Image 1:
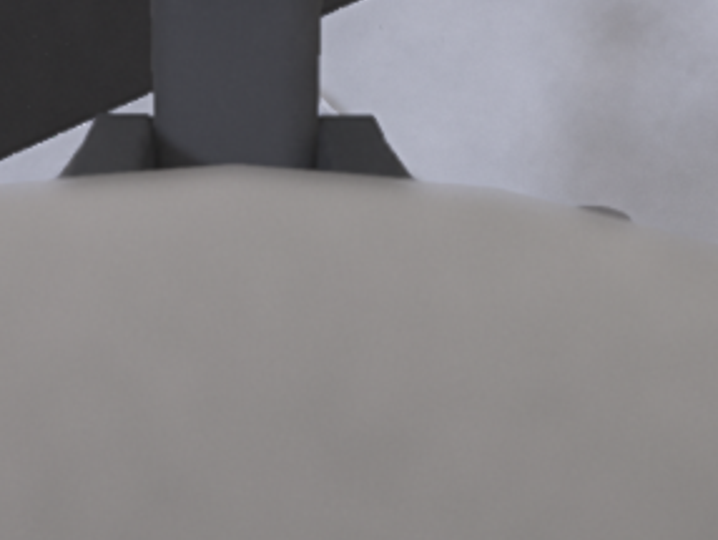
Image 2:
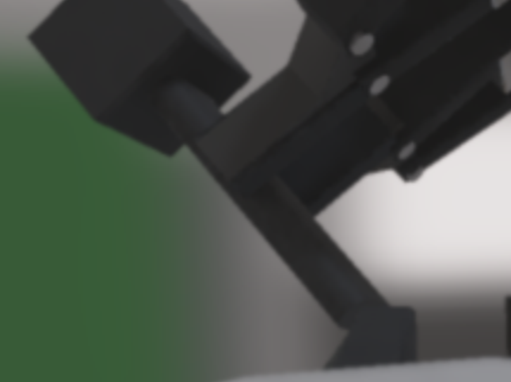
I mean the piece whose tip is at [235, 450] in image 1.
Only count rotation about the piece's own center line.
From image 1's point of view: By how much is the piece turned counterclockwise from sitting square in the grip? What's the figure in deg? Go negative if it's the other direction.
-11

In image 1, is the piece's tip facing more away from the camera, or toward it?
Away

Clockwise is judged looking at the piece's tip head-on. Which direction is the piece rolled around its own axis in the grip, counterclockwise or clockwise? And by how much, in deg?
Counterclockwise, 11 degrees

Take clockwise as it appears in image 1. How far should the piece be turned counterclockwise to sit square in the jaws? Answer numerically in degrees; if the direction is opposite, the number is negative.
+11

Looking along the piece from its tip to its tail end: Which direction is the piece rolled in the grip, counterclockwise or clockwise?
Counterclockwise
